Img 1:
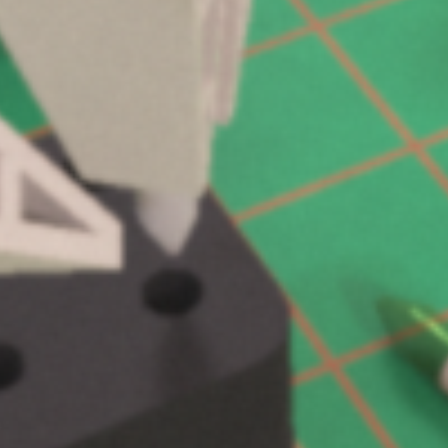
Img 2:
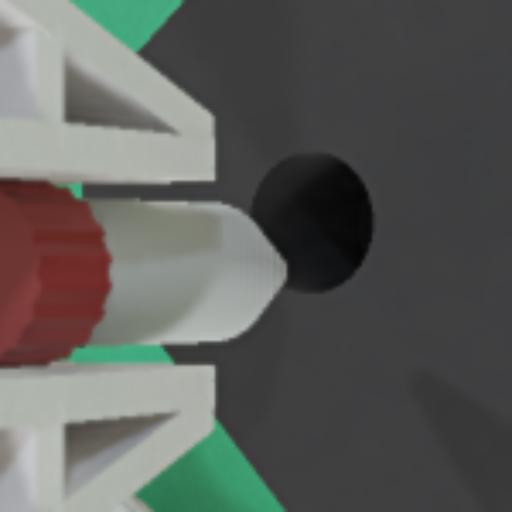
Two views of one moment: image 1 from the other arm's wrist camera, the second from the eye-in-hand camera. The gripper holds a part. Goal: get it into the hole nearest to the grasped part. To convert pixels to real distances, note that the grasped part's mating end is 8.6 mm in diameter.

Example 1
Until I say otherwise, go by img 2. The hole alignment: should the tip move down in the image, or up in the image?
Up
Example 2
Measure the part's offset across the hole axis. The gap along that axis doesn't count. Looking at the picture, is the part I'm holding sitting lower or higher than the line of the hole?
lower
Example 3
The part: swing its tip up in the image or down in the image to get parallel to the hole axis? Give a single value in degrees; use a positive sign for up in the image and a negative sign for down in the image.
-0.1
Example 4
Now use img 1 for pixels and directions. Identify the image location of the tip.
(172, 248)
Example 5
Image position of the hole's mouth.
(172, 292)
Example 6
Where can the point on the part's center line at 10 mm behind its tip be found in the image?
(166, 200)
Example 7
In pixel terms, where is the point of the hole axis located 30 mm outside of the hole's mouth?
(156, 144)
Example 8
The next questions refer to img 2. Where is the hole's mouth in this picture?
(310, 222)
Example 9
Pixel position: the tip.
(272, 271)
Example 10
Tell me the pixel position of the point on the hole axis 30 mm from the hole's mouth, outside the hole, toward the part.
(51, 214)
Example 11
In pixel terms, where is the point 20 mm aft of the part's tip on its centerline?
(105, 272)
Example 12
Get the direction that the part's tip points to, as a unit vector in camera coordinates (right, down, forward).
[0.47, 0.00, 0.88]
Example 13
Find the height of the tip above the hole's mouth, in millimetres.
6
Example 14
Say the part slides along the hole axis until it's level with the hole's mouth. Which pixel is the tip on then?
(316, 271)
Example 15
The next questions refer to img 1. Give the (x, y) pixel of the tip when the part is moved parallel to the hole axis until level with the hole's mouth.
(175, 275)
